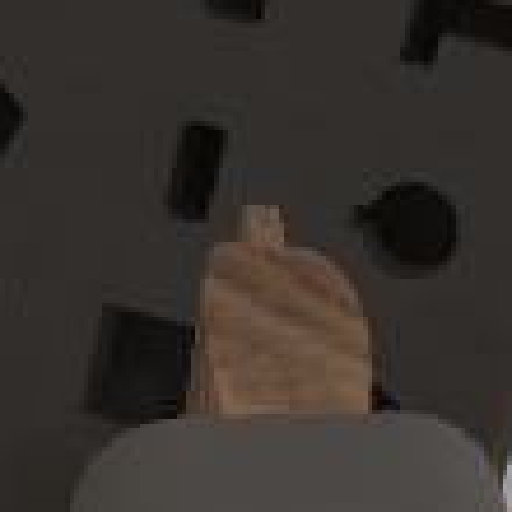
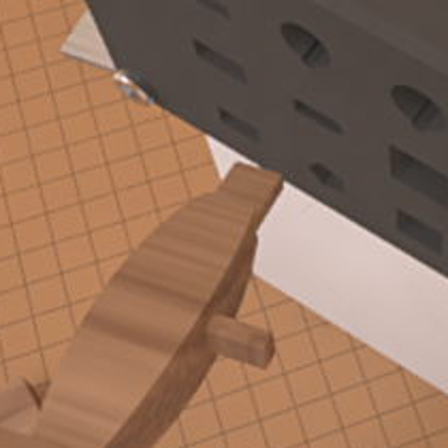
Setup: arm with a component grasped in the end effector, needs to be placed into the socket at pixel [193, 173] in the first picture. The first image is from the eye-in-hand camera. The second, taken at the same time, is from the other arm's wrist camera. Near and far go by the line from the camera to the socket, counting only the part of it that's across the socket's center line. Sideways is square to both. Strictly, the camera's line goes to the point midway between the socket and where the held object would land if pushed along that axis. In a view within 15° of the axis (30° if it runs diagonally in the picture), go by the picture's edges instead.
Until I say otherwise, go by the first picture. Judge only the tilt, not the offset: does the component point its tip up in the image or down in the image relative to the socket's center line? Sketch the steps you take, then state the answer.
Tip at (255, 246)
20 mm back along its center line: (271, 382)
If it were straight, that would be at (193, 293)
The difference has a component of 89.5 px down in the image
At about 17.67 px/mm, that's 89.5 / 17.67 = 5.1 mm
Its rear end leans asin(5.1 / 20) = 15° that way, so its tip points up in the image
So: up

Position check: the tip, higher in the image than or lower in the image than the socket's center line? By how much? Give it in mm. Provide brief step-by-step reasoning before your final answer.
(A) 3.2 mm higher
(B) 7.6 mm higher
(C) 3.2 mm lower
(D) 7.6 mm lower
Tip at (255, 246), socket at (193, 173)
Gap along the axis ≈ 12.0 mm
Pushed straight in, it lands at (285, 223)
Its miss has a component of 48.1 px down in the image
Scale that way ≈ 14.87 px/mm
Offset = 48.1 / 14.87 = 3.2 mm
So: C

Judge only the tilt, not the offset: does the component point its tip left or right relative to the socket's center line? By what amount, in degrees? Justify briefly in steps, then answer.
Tip at (255, 246)
20 mm back along its center line: (271, 382)
If it were straight, that would be at (193, 293)
The difference has a component of 75.5 px right
At about 17.48 px/mm, that's 75.5 / 17.48 = 4.3 mm
Its rear end leans asin(4.3 / 20) = 12° that way, so its tip points left
So: 12 degrees left
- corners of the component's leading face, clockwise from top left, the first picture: (243, 202), (279, 206), (266, 290), (231, 287)
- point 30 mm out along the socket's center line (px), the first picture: (90, 227)
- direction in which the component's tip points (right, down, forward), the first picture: [0.01, -0.54, 0.84]
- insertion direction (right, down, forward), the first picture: [0.23, -0.30, 0.93]
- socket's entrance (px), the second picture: (317, 118)
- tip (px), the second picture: (259, 174)
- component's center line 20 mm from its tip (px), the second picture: (167, 315)
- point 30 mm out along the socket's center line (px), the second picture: (154, 321)
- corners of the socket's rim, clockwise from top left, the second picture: (293, 98), (339, 125), (341, 137), (296, 111)
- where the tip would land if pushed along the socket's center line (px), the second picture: (324, 94)

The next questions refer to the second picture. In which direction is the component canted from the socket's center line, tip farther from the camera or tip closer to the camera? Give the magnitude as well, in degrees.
19 degrees farther

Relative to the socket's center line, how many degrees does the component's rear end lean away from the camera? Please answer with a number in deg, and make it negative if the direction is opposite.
-19
